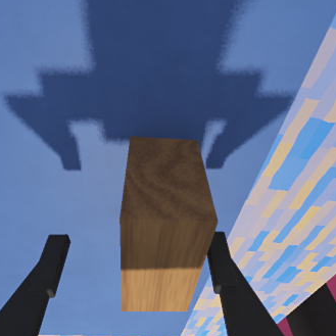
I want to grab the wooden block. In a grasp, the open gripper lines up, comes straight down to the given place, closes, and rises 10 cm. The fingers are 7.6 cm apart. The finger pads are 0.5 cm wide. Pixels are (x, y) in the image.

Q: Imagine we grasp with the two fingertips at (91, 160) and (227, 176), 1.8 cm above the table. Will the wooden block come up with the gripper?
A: Yes.
